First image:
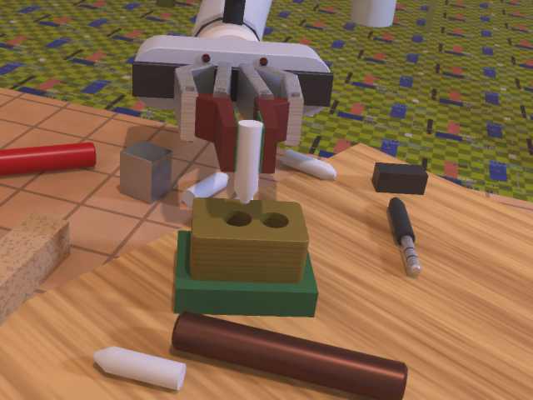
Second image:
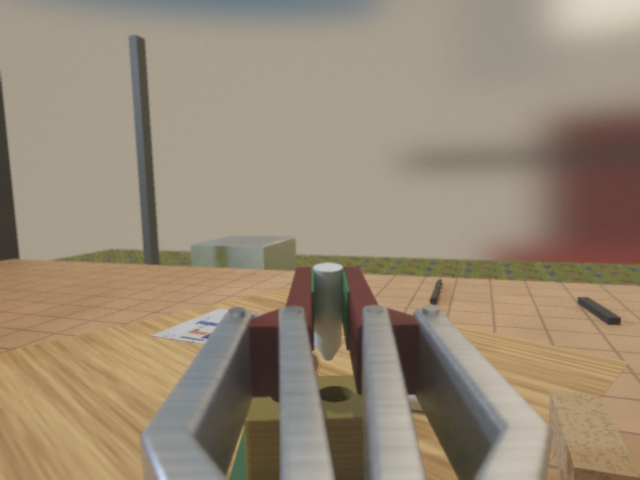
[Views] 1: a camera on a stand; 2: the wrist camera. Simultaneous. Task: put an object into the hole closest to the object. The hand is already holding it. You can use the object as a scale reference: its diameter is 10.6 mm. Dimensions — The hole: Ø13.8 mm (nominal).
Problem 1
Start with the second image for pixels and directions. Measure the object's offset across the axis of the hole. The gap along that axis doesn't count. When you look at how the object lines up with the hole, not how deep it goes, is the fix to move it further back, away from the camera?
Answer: No
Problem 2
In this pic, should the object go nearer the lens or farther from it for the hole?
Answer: Nearer
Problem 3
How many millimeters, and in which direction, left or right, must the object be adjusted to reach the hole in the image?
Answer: 2.3 mm, right
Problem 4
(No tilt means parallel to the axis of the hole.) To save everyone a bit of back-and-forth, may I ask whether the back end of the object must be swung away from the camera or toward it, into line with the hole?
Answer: Away
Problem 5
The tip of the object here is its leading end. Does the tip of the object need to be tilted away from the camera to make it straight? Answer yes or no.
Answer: no
